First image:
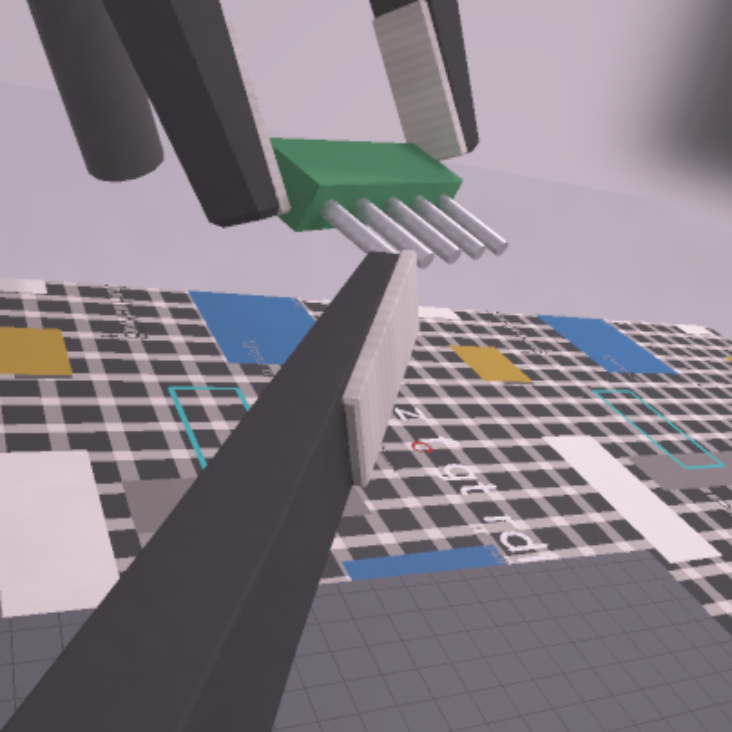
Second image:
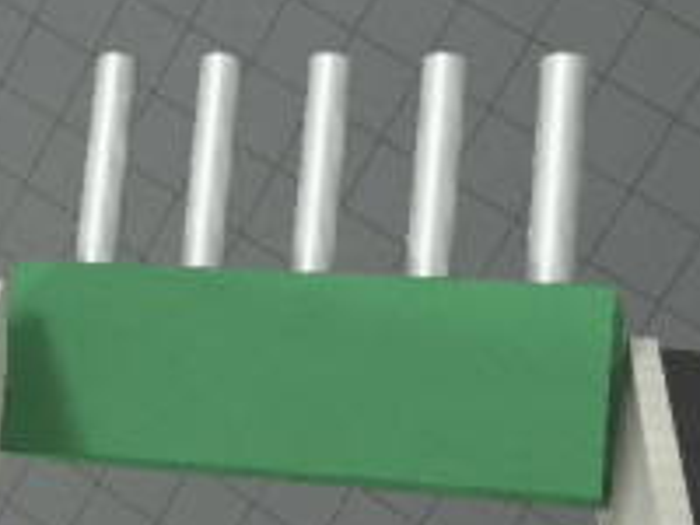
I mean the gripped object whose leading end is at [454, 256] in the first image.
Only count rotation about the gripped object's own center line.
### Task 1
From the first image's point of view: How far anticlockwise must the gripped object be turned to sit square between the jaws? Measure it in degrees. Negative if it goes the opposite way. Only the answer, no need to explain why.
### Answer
+15

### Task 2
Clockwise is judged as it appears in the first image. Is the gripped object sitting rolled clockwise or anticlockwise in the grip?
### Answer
Clockwise
